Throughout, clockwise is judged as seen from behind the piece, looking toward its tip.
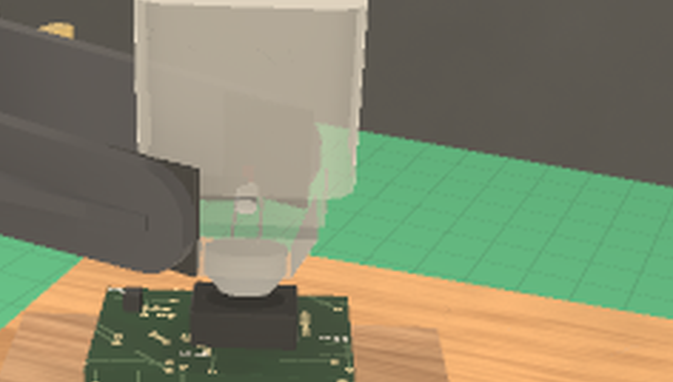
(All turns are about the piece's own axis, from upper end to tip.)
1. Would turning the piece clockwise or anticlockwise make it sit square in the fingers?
clockwise
